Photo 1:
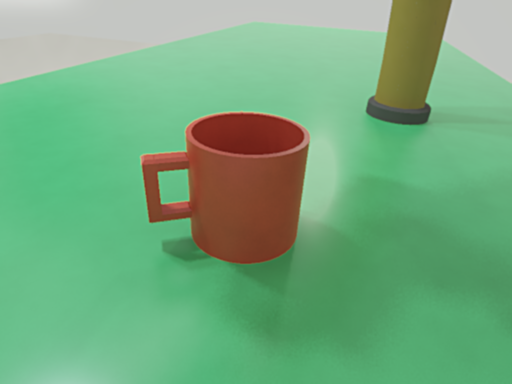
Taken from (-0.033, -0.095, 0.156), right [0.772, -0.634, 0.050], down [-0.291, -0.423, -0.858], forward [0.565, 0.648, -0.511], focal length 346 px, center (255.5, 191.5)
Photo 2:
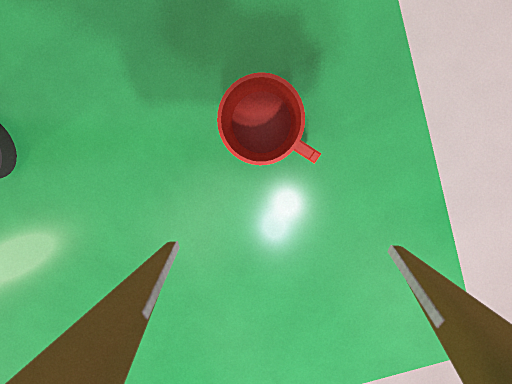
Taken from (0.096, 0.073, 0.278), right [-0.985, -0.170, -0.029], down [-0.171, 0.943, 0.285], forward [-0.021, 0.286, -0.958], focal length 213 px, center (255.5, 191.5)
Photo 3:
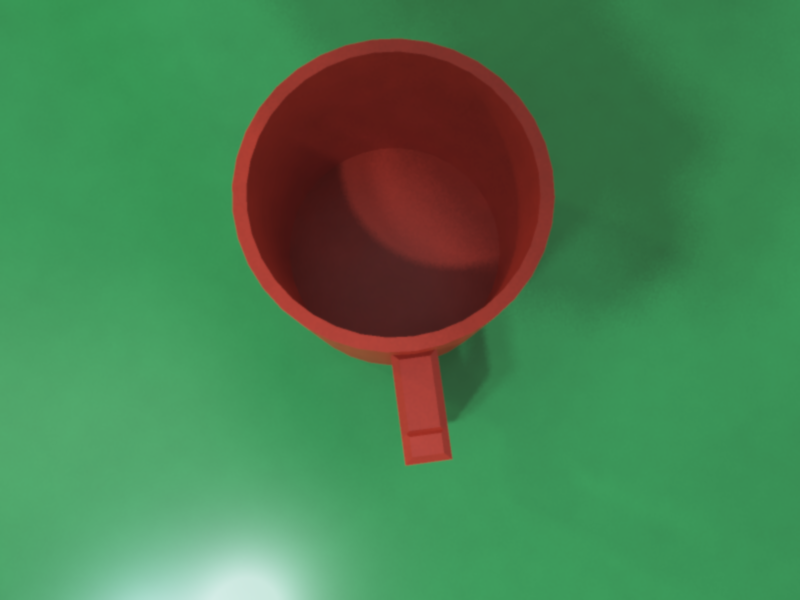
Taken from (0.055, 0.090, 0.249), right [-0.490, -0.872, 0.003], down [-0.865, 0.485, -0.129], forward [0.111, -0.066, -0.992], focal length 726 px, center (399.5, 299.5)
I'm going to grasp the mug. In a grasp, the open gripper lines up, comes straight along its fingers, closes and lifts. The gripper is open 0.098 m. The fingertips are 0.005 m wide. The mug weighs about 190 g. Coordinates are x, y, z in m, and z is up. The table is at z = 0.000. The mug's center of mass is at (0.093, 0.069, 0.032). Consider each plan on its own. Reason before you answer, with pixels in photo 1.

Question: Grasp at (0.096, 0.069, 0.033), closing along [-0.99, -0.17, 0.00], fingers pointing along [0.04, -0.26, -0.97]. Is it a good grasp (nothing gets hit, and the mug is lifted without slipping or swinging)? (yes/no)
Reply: Open fingertips: (185, 218) and (283, 167)
Their height above the table: 0.033 m
Way in: clear.
The fingers overlap it by 0.045 m from their tips.
Width at the pads: 0.077 m
Once gripped, the pads press on it head-on.
Weight: about 190 g
Center of mass: (237, 192)
The pads can hold that.
Answer: yes

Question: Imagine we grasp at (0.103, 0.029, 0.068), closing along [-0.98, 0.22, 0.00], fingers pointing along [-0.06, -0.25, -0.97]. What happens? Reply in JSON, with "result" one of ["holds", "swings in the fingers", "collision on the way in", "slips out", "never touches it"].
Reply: Open fingertips: (214, 176) and (358, 150)
Their height above the table: 0.068 m
Way in: clear.
The fingers overlap it by 0.009 m from their tips.
They meet a corner or a slope.
That's too steep for friction to hold.
Answer: {"result": "slips out"}

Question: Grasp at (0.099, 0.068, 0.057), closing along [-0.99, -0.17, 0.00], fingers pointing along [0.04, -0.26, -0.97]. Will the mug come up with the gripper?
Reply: Open fingertips: (188, 183) and (289, 139)
Their height above the table: 0.057 m
Way in: clear.
The fingers overlap it by 0.021 m from their tips.
Width at the pads: 0.077 m
Once gripped, the pads press on it head-on.
Weight: about 190 g
Center of mass: (237, 192)
The pads can hold that.
Answer: Yes.

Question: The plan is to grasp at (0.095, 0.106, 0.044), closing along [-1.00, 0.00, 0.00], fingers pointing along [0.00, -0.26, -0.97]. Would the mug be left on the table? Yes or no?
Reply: Open fingertips: (149, 172) and (260, 142)
Their height above the table: 0.044 m
Way in: clear.
The fingers overlap it by 0.009 m from their tips.
They only catch its edge, so the first finger pushes it aside.
Answer: Yes
